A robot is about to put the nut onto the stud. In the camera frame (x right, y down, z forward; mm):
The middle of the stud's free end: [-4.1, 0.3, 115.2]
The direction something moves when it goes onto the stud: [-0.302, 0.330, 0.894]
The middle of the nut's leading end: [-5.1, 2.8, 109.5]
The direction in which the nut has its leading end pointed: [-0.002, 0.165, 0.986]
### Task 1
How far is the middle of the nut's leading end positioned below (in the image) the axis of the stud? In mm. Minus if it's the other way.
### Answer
4

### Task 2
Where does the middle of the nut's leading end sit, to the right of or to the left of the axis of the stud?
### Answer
Left

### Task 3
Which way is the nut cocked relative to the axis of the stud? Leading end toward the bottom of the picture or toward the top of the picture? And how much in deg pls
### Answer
11° up

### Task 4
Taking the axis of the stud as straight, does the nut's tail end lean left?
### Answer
Yes
